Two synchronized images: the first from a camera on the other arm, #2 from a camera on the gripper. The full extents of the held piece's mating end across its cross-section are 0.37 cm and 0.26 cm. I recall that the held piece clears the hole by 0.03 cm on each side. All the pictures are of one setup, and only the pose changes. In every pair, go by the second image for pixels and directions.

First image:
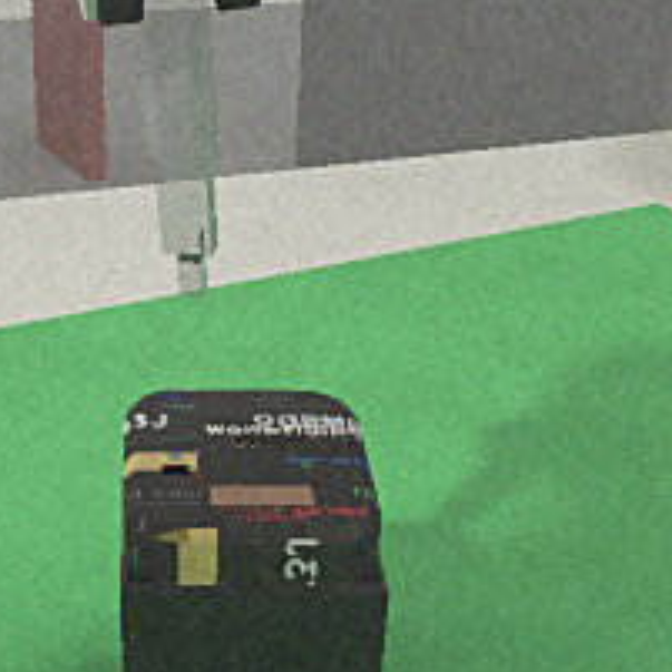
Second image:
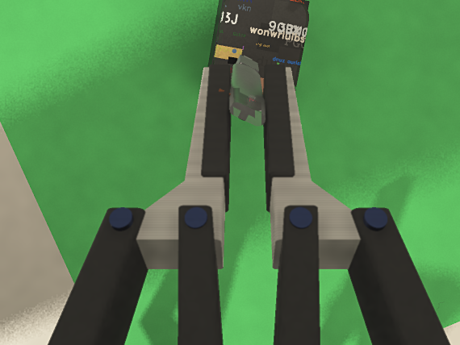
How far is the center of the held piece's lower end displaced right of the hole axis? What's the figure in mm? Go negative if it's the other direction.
2.9
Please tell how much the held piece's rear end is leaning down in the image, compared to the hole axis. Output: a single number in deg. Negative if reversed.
8
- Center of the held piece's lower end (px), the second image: x=246, y=60
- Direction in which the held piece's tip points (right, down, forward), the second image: [0.00, -0.27, 0.96]
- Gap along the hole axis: 27.5 mm

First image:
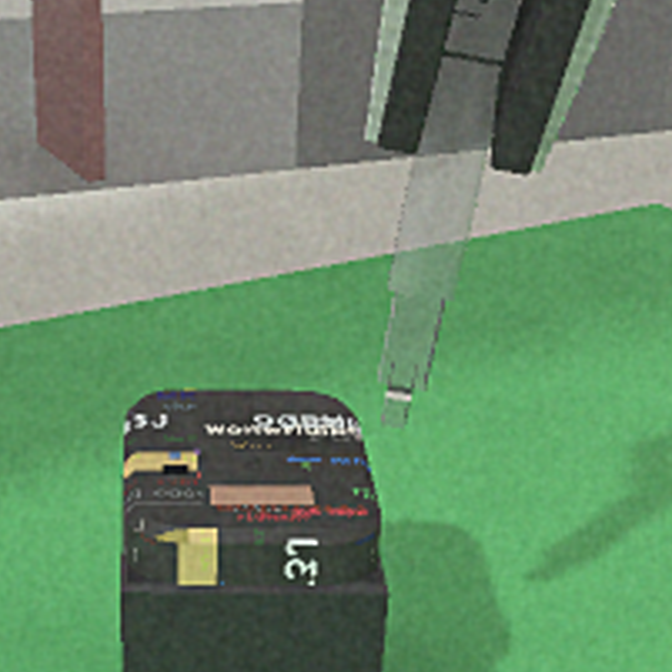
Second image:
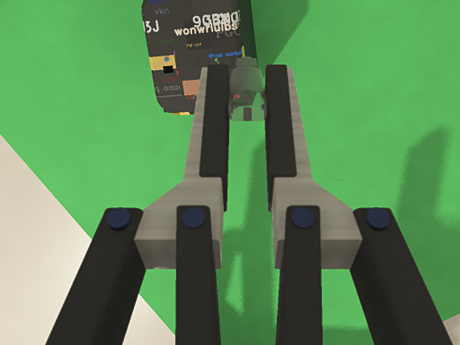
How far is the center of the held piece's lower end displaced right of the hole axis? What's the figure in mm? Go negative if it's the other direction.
33.4
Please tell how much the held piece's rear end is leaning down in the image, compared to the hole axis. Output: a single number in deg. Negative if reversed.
0
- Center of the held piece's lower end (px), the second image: x=246, y=60
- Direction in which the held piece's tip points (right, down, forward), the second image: [0.00, -0.27, 0.96]
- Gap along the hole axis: 7.1 mm
